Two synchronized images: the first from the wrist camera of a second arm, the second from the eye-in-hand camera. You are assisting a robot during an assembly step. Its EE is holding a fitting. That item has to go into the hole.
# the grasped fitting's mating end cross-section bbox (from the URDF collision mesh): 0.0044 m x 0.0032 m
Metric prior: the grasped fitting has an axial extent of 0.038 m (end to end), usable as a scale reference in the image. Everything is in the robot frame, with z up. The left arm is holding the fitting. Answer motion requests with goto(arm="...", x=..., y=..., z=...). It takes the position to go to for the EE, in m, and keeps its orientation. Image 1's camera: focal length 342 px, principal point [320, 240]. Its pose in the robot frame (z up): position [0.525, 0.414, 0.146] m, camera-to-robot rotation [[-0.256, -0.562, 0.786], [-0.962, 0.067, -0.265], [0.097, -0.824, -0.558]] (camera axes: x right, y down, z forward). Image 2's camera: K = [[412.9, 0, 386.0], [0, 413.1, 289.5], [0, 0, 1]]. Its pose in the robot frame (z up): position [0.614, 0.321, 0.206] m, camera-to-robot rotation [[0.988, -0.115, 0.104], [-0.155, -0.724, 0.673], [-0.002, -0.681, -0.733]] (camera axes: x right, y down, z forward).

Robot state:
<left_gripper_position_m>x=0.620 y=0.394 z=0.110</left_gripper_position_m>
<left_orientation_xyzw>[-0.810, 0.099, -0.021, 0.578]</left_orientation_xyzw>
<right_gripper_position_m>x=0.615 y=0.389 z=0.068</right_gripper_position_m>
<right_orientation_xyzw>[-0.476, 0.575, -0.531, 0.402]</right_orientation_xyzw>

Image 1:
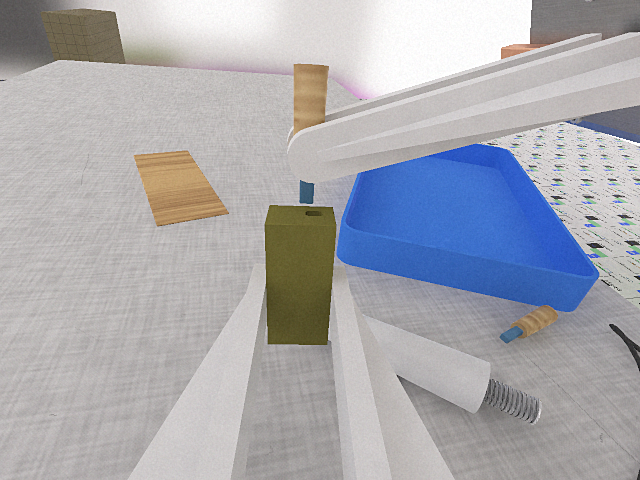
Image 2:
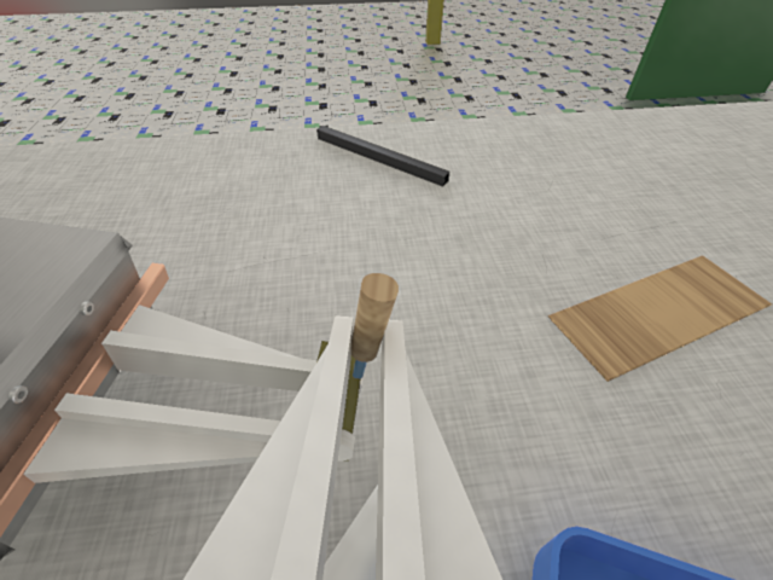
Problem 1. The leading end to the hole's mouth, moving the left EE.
goto(arm="left", x=0.614, y=0.393, z=0.109)
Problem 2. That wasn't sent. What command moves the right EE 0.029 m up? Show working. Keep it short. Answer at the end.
Now at x=0.615 y=0.389 z=0.068
Move by x=0.000 y=0.000 z=0.029
x: 0.615 + 0.000 = 0.615
y: 0.389 + 0.000 = 0.389
z: 0.068 + 0.029 = 0.097
Answer: goto(arm="right", x=0.615, y=0.389, z=0.097)
